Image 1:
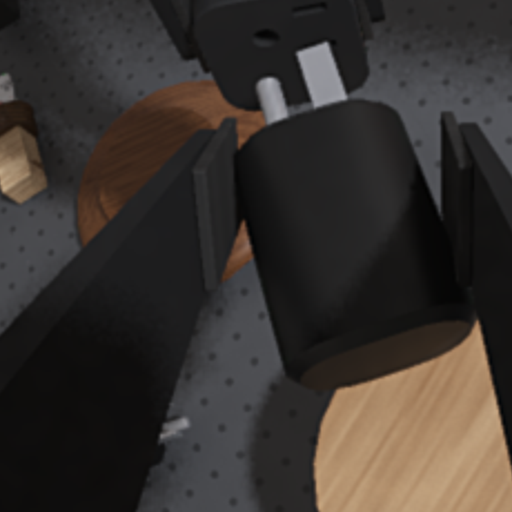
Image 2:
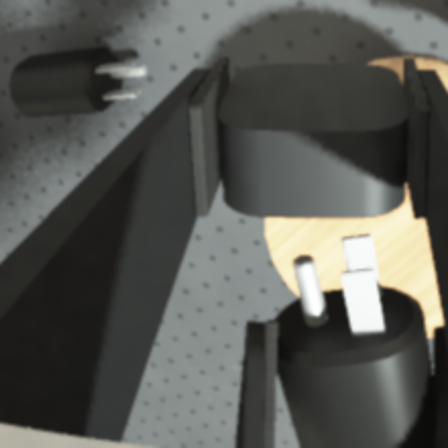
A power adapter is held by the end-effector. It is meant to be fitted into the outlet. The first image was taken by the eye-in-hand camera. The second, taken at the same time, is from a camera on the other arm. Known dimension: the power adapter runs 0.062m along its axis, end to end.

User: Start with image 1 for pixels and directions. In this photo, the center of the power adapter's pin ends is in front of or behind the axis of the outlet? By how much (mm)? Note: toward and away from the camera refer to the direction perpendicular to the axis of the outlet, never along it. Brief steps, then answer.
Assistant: Image 1: leading end at [294, 74], outlet at [291, 33]
Image 2: leading end at [331, 255], outlet at [330, 188]
Let g be the gap along the axis, d the offset away from image 1's camera, and s the offset to the right in image 1
s ≈ -0.4 mm
In image 1 it looks 8.4 mm out along the axis: 0.75 g + 0.66 d = 8.4
In image 2 it looks 14.0 mm out along the axis: 0.89 g - 0.45 d - 0.06 s = 14.0
Solving: g = 14.1 mm, d = -3.3 mm
So: in front, 3.3 mm
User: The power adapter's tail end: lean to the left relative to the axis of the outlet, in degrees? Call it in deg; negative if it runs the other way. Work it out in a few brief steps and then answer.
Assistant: Leading end at [294, 74]
50 mm back along its center line: [366, 297]
If it were straight, that would be at [320, 304]
The difference has a component of 46.9 px to the right
At about 5.89 px/mm, that's 46.9 / 5.89 = 8.0 mm
Its tail end leans asin(8.0 / 50) = 9° that way, so its leading end points to the left
So: -9
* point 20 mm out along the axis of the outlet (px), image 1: [299, 107]
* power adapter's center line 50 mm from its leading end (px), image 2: [366, 419]
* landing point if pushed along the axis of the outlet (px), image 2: [330, 195]
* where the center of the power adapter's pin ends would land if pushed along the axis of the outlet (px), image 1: [289, 23]
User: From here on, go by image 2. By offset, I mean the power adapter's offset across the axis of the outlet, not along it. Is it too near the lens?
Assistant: Yes
